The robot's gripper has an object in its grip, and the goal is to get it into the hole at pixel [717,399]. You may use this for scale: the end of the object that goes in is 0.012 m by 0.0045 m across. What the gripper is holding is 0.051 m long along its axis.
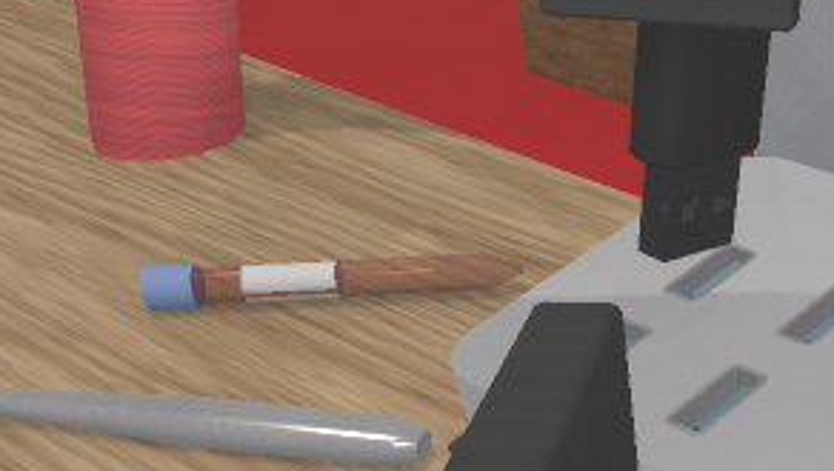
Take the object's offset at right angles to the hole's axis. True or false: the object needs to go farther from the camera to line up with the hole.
False
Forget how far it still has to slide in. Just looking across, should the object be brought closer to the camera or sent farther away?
closer
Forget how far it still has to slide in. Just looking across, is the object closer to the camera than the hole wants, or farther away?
farther away
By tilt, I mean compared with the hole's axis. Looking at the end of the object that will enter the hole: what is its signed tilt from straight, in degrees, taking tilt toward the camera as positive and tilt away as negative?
8.5°
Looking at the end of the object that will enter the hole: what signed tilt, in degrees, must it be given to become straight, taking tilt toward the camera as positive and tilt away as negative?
-8.5°
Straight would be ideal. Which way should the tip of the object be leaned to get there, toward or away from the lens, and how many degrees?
Away from the lens, 8.5°
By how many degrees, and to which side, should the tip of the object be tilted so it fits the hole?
15.8° to the right
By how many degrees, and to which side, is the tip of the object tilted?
15.8° to the left
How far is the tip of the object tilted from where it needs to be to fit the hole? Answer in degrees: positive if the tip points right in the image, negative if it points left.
-15.8°
